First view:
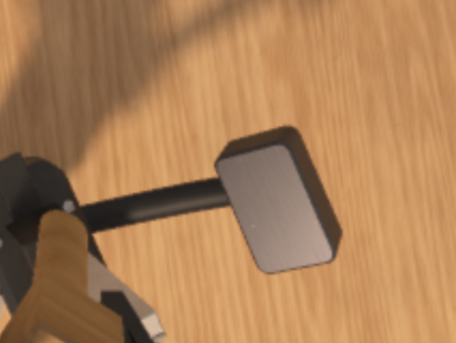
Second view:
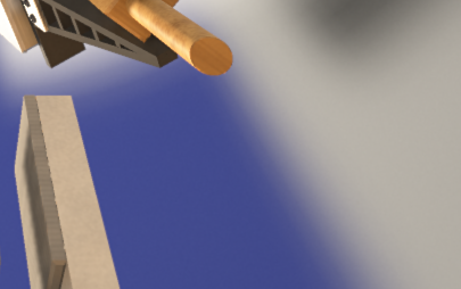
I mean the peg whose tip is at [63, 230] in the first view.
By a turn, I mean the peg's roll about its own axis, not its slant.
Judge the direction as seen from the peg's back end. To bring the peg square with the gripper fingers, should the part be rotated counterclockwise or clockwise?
Counterclockwise
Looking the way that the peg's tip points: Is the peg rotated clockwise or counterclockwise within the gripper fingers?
Clockwise
